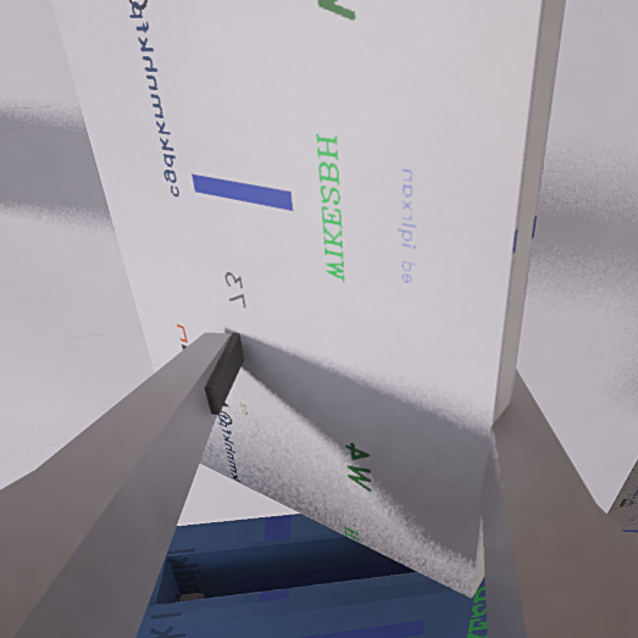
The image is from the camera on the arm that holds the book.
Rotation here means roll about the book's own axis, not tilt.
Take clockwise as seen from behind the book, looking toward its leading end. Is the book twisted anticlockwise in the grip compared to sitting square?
No
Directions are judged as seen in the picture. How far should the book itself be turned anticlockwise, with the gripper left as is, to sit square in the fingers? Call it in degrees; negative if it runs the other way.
28
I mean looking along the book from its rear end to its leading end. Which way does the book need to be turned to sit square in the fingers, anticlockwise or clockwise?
Anticlockwise
